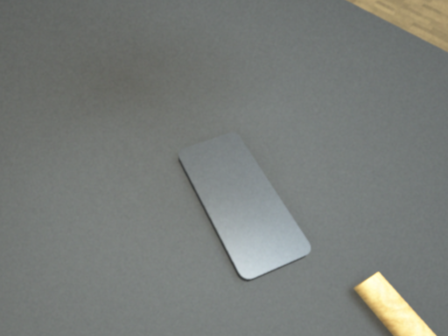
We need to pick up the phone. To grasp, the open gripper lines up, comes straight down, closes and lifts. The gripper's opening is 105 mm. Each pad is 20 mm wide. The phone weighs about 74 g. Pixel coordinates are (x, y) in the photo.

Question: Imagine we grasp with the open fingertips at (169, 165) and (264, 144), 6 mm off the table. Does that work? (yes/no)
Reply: yes
